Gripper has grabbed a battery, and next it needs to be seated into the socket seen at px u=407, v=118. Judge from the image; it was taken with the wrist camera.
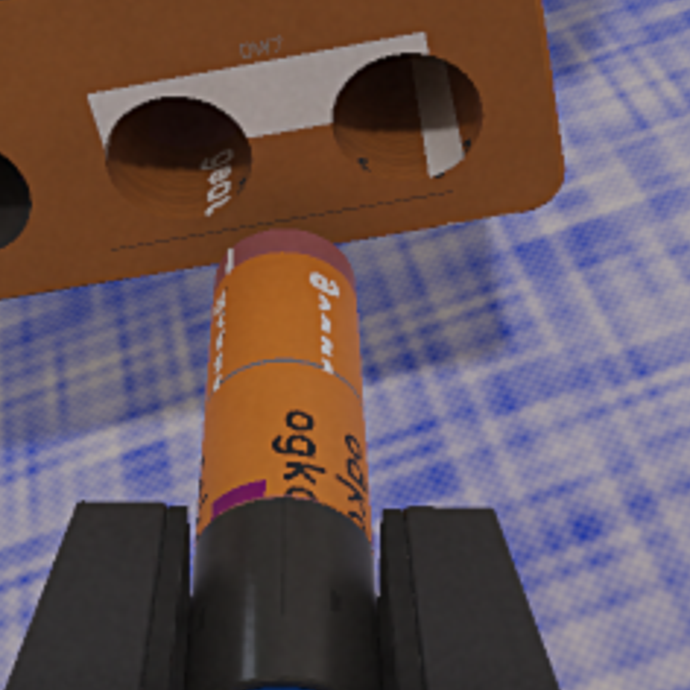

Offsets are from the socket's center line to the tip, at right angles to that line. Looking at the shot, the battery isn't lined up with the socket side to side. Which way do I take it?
Right

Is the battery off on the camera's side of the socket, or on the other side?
the other side
